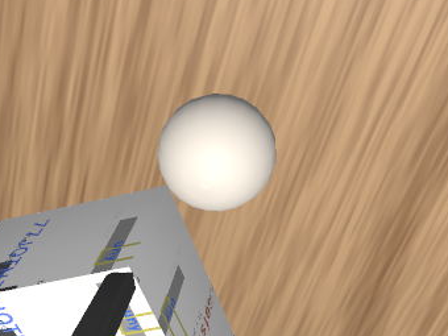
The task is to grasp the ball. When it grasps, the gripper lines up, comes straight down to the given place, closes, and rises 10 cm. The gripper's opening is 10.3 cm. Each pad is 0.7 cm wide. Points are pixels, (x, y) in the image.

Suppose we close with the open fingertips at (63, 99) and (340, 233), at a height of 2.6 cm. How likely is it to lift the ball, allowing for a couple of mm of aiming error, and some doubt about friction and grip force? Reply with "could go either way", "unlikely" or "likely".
could go either way
